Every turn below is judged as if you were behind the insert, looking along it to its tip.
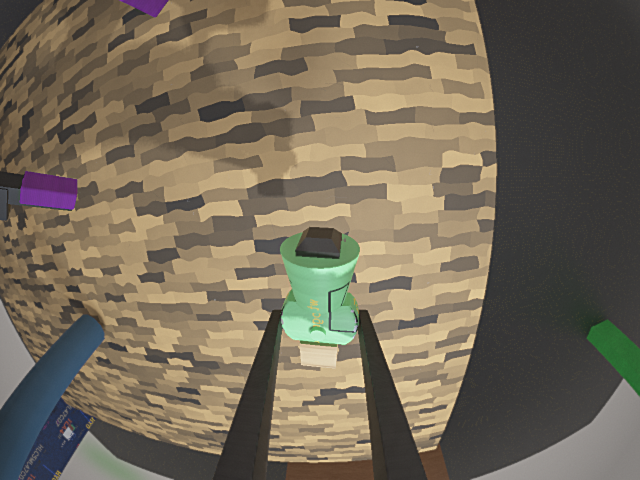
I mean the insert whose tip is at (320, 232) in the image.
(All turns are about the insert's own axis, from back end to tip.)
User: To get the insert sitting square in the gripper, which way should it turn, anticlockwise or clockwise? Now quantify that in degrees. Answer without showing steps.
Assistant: 7 degrees clockwise
